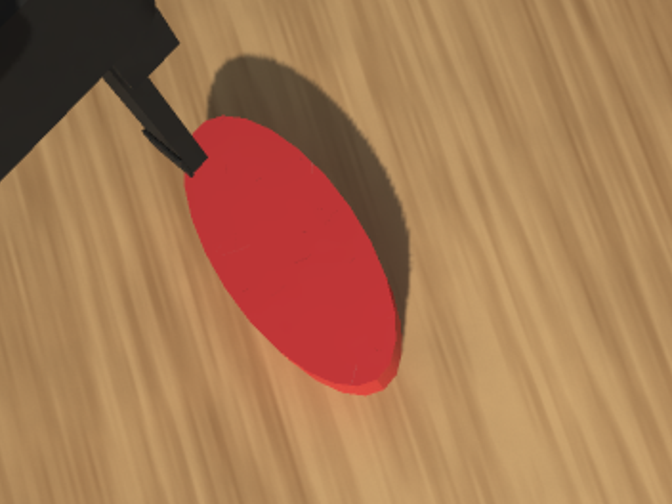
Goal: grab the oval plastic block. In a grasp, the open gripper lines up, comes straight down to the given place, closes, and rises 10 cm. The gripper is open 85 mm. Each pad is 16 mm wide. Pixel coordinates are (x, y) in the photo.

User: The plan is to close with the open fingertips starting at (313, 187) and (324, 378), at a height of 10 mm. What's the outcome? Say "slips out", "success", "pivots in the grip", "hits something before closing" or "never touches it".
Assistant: hits something before closing
